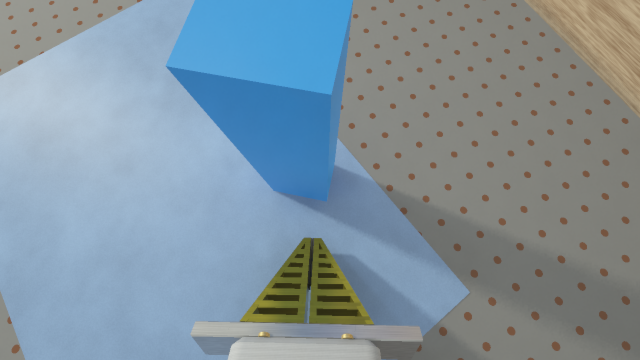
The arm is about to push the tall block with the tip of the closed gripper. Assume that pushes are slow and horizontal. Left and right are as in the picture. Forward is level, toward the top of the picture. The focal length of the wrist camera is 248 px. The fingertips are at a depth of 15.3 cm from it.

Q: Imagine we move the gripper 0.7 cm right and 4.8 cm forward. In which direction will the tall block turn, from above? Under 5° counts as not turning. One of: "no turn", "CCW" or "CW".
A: CCW
